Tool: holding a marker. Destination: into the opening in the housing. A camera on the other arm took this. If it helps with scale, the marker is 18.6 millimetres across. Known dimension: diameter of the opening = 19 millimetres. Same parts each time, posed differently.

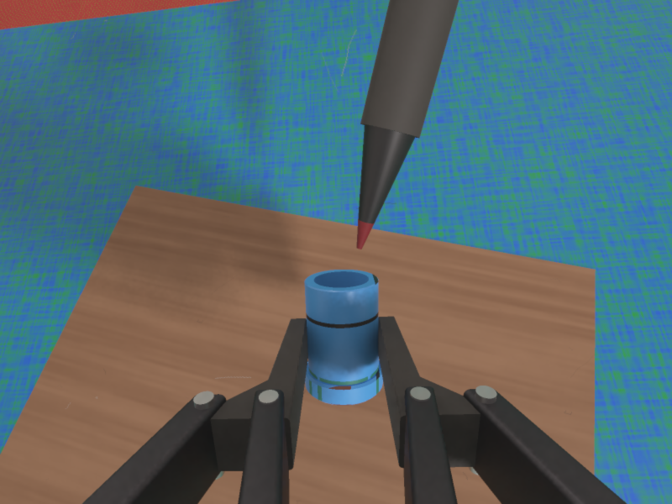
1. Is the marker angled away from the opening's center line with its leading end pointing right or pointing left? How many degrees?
Left, 15°
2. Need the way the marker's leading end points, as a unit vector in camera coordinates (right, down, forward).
[-0.22, 0.93, 0.29]
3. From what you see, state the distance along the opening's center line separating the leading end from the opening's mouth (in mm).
10.9 mm

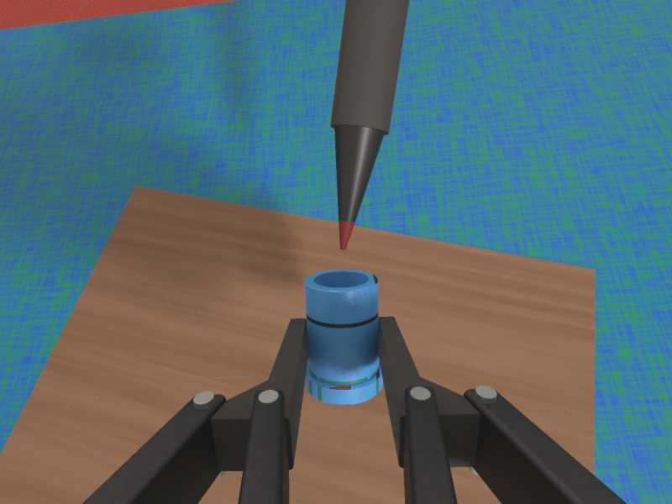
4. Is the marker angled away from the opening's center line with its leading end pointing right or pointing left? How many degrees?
Left, 9°
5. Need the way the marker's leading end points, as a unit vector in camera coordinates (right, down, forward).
[-0.13, 0.97, 0.19]
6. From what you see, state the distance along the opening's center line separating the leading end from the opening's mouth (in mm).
10.8 mm

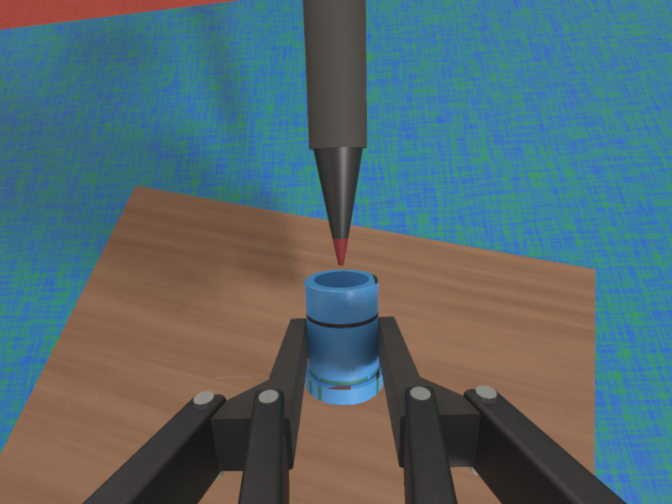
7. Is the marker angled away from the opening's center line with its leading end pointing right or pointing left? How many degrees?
0°
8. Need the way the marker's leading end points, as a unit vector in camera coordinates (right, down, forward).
[0.03, 0.97, 0.22]
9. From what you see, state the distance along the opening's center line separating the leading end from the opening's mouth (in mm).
4.9 mm

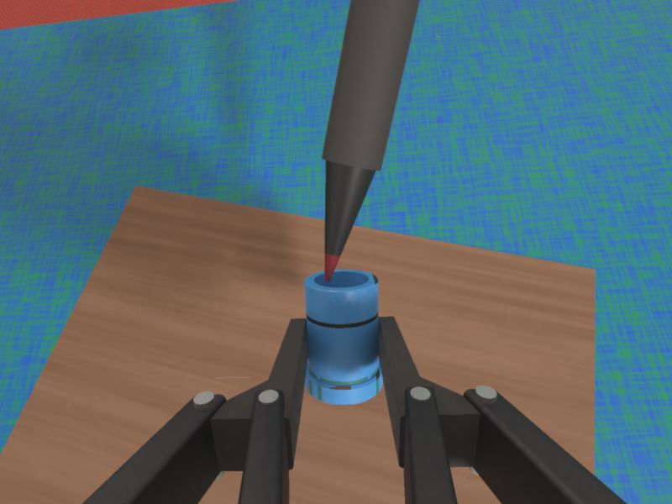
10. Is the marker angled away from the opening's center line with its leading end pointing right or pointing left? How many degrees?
Left, 13°
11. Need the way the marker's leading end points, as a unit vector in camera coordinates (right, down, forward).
[-0.20, 0.94, 0.27]
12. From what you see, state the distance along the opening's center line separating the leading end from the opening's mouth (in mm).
0.9 mm

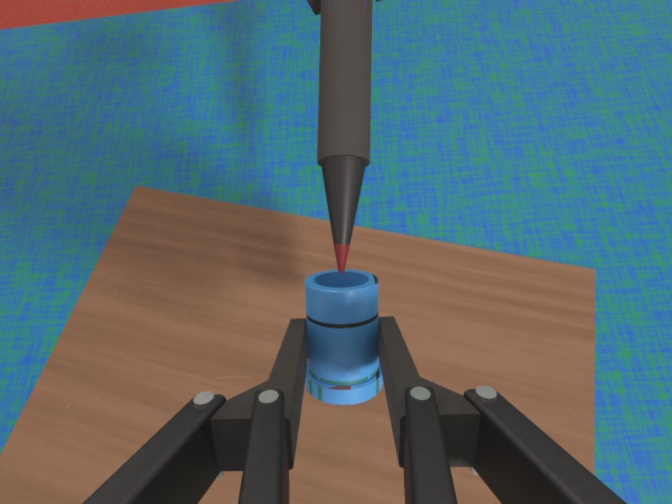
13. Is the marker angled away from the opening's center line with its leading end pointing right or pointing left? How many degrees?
Left, 3°
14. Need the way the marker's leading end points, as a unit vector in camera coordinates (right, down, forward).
[-0.02, 1.00, -0.07]
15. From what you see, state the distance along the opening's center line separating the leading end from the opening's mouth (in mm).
2.1 mm

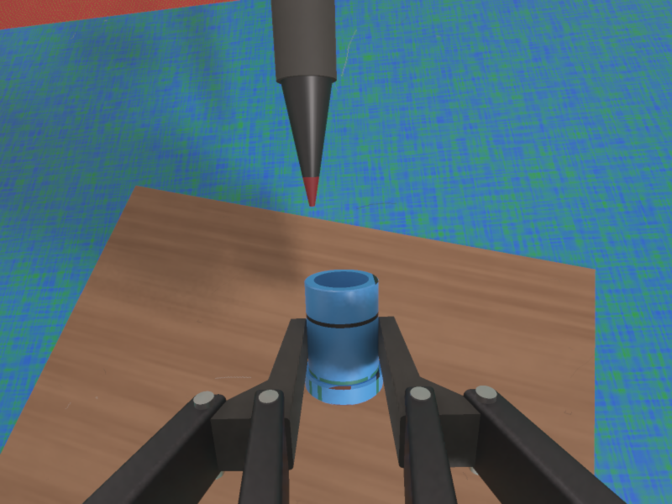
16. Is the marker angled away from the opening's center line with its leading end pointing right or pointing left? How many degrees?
0°
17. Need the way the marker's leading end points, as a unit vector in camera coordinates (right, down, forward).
[0.03, 0.97, 0.26]
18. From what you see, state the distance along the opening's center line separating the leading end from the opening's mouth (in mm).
25.2 mm

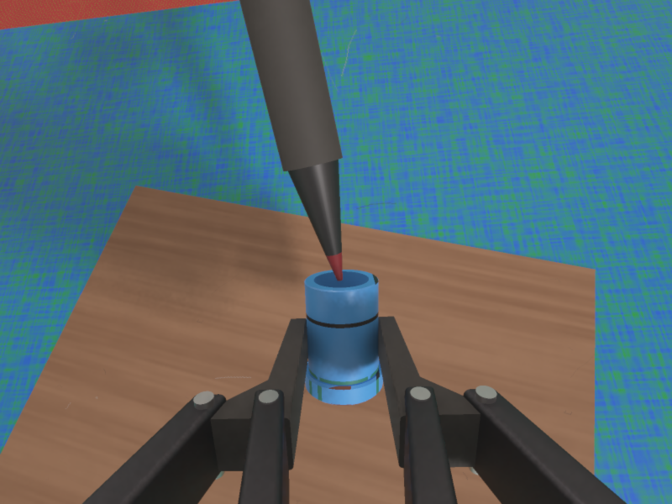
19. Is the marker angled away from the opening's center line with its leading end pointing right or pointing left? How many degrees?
Right, 11°
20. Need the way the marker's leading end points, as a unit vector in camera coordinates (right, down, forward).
[0.22, 0.94, 0.28]
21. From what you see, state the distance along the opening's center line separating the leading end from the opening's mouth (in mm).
1.0 mm

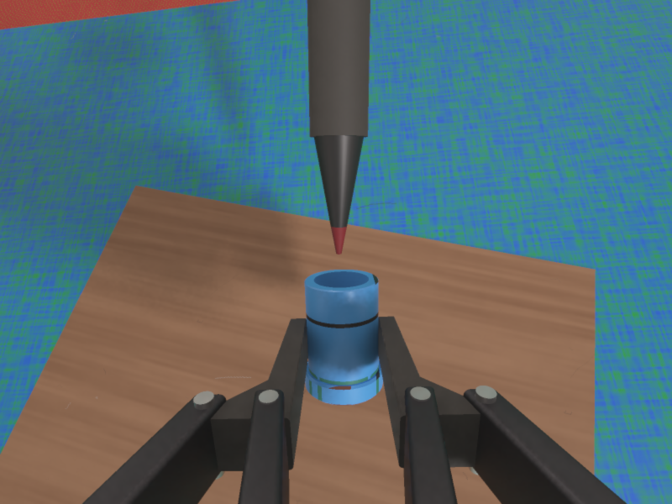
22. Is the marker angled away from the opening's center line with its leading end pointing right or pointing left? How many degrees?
Left, 1°
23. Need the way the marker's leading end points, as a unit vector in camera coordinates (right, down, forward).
[0.00, 0.97, 0.25]
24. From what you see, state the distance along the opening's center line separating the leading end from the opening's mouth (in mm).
8.6 mm
